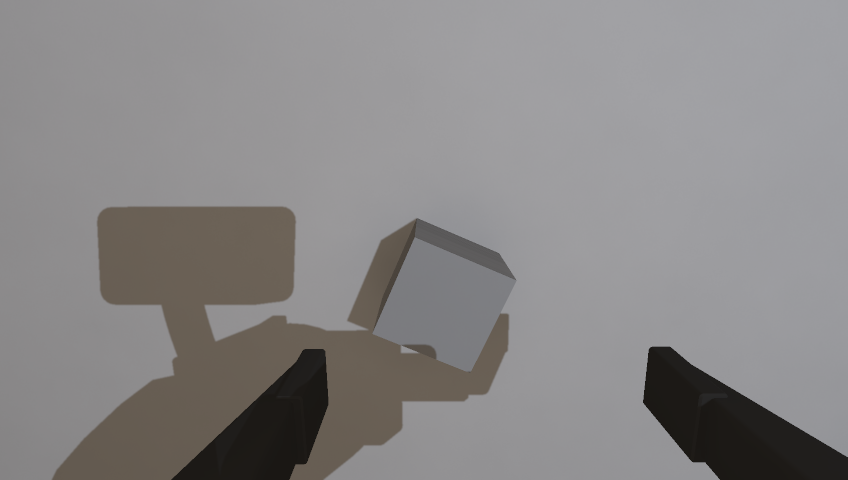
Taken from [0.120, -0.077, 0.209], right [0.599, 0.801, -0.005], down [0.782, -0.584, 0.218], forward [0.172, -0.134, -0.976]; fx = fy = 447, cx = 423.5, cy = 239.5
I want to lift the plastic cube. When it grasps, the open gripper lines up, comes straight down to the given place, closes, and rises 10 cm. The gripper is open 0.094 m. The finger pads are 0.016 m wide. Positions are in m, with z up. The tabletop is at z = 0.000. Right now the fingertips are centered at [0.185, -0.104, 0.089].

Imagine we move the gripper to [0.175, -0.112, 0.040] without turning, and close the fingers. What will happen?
It's held firmly, and lifts cleanly.

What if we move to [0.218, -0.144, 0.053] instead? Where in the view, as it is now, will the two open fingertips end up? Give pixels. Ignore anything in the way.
[322, 444] and [557, 443]

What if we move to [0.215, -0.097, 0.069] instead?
[407, 400] and [677, 398]

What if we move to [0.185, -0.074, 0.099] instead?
[404, 337] and [760, 334]

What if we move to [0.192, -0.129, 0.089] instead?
[277, 439] and [584, 437]

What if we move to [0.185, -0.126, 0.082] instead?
[278, 403] and [572, 401]

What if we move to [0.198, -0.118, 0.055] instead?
[338, 376] and [587, 374]
